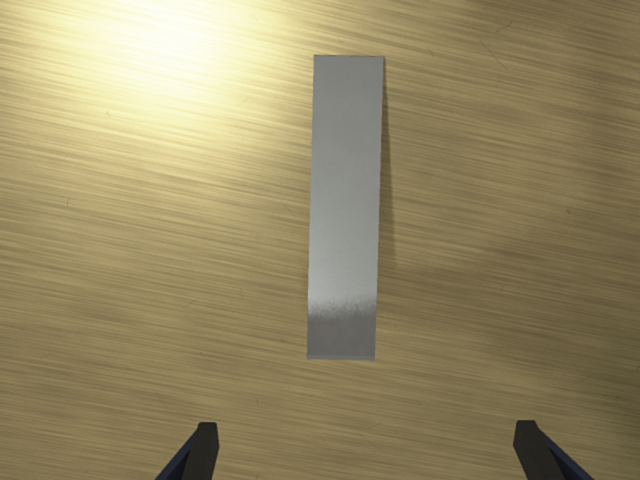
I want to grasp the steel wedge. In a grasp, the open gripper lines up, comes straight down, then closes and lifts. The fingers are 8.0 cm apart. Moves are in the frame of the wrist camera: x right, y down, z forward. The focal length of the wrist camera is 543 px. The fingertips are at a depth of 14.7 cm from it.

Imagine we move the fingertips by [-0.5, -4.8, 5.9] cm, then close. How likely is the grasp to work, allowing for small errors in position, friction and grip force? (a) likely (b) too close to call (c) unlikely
a

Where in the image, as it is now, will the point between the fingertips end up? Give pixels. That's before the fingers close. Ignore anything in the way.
[340, 251]
